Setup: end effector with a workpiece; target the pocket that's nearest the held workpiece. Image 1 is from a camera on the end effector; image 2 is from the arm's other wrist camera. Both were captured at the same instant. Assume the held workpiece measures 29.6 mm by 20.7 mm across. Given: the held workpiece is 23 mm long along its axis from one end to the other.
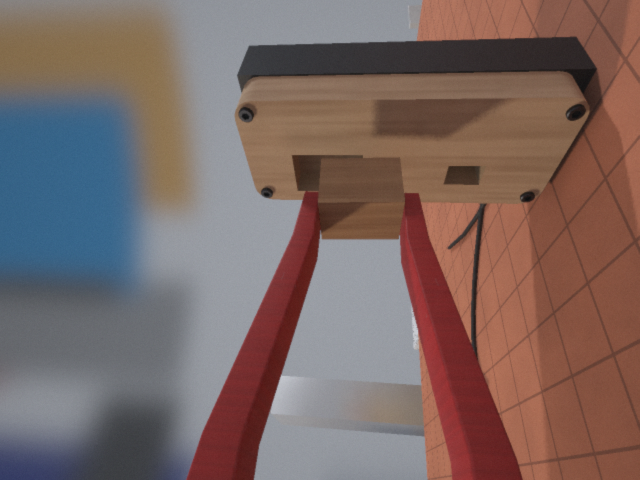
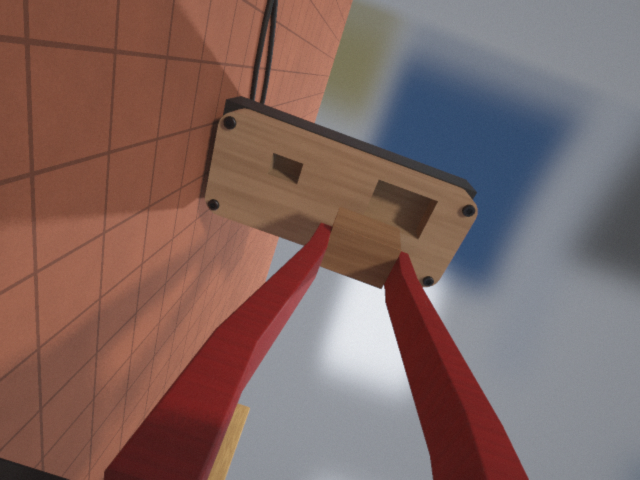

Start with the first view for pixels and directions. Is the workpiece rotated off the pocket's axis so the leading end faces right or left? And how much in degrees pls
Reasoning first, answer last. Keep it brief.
Leading end at x=359, y=178
20 mm back along its center line: x=360, y=215
If it were straight, that would be at x=358, y=216
The difference has a component of 2.0 px right
At about 2.71 px/mm, that's 2.0 / 2.71 = 0.7 mm
Its rear end leans asin(0.7 / 20) = 2° that way, so its leading end points left
Final answer: Left, 2°

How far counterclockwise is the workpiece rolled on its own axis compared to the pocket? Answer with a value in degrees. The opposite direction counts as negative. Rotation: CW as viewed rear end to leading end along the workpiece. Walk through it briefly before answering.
Across its leading end, its midline runs from x=322, y=178 to x=397, y=177
Matched to the pocket, that would run from x=322, y=178 to x=397, y=177
So it's rolled about 0°
Final answer: 0

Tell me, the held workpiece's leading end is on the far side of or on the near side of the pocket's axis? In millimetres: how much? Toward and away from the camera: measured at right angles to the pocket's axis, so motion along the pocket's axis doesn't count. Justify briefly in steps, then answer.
The first view: leading end at x=359, y=178, pocket at x=328, y=174
The second view: leading end at x=361, y=236, pocket at x=399, y=210
Let g be the gap along the axis, d the offset away from the first view's camera, and s the offset to the right in the first view
s ≈ 13.6 mm
In the first view it looks 0.3 mm out along the axis: 0.68 g + 0.73 d - 0.04 s = 0.3
In the second view it looks 8.2 mm out along the axis: 0.35 g - 0.73 d - 0.59 s = 8.2
Solving: g = 16.6 mm, d = -14.3 mm
Final answer: Near side, 14.3 mm

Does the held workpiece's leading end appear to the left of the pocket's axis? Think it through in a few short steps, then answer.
Leading end at x=359, y=178, pocket at x=328, y=174
Gap along the axis ≈ 16.4 mm
Pushed straight in, it lands at x=360, y=151
Its miss has a component of 30.6 px right
Scale that way ≈ 2.25 px/mm
Offset = 30.6 / 2.25 = 13.6 mm
Final answer: No

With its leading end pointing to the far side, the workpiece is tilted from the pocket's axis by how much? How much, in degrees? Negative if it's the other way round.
1

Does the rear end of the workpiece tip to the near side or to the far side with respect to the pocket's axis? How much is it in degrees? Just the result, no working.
Near side, 1°

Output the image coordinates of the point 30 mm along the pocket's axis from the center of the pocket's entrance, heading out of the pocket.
x=322, y=224

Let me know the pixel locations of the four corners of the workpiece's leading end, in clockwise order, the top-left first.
x=321, y=158, x=400, y=157, x=394, y=196, x=324, y=197

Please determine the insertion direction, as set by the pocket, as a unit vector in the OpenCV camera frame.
[0.09, -0.82, 0.57]

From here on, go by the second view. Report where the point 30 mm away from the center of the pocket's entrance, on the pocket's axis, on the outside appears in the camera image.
x=404, y=234

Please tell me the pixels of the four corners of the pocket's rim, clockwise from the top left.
x=378, y=179, x=438, y=201, x=418, y=239, x=361, y=219

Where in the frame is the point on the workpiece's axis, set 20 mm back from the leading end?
x=358, y=255

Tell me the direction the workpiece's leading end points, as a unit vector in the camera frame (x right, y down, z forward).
[0.16, -0.45, 0.88]

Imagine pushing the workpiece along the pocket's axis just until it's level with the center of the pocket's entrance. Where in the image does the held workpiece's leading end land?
x=362, y=223
